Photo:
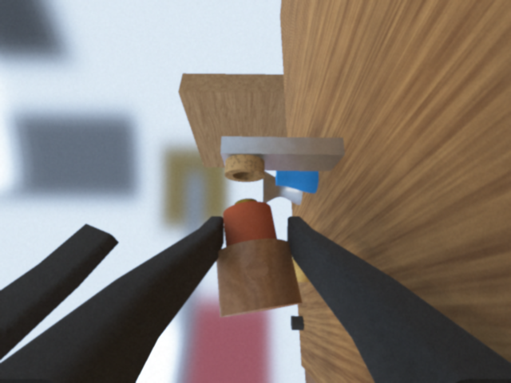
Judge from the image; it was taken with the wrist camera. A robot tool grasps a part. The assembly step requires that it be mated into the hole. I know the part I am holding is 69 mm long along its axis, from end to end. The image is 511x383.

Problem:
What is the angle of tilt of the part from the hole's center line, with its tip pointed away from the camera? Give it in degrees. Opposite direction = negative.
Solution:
13
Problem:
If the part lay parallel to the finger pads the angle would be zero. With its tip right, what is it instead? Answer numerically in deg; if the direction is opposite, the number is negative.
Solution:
-9
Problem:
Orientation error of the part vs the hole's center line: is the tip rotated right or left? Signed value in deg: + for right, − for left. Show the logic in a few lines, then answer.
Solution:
Tip at [245, 203]
50 mm back along its center line: [256, 275]
If it were straight, that would be at [244, 277]
The difference has a component of 11.9 px right
At about 1.56 px/mm, that's 11.9 / 1.56 = 7.6 mm
Its rear end leans asin(7.6 / 50) = 9° that way, so its tip points left
So: -9
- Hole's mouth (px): [244, 176]
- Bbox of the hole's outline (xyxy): [232, 172, 256, 179]
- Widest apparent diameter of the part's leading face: 23 px
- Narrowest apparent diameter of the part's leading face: 10 px
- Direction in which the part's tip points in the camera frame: [-0.15, -0.87, 0.47]
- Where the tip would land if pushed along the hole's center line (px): [246, 175]
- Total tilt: 16°
